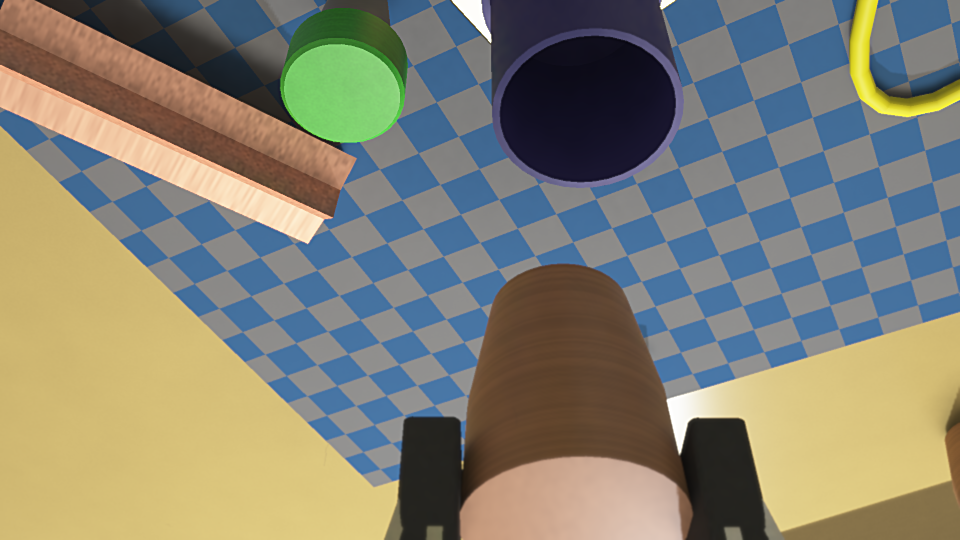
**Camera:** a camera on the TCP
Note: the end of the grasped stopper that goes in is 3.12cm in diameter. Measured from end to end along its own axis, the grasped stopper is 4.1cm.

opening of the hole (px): [587, 113]
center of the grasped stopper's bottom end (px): [559, 313]
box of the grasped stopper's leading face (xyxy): [491, 263, 628, 358]
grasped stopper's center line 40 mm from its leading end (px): [574, 516]
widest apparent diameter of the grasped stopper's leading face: 137 px
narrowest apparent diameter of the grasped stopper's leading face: 94 px
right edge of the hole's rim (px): [676, 102]
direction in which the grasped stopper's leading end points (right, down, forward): [0.01, -0.69, 0.72]
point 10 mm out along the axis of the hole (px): [591, 146]
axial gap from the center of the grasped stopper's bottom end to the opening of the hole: 31 mm
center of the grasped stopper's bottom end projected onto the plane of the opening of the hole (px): [550, 197]
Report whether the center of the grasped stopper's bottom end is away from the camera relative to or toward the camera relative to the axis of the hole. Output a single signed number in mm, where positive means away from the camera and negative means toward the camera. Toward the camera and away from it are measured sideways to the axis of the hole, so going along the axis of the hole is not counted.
+19
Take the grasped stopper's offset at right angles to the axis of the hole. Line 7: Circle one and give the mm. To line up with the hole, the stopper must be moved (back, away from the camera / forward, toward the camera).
Forward, toward the camera, 19 mm
